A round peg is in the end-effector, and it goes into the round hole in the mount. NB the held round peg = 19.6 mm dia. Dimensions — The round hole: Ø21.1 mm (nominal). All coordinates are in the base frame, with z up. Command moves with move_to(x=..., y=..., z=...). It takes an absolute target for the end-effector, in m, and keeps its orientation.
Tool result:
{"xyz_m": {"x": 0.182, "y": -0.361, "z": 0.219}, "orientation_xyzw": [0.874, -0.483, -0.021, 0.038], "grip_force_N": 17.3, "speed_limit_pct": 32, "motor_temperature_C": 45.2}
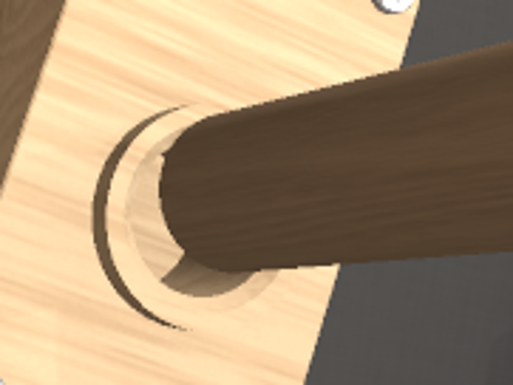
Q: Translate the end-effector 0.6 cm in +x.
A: move_to(x=0.188, y=-0.361, z=0.219)

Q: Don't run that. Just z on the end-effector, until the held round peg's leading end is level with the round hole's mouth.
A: move_to(x=0.182, y=-0.361, z=0.203)

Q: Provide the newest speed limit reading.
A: 32%
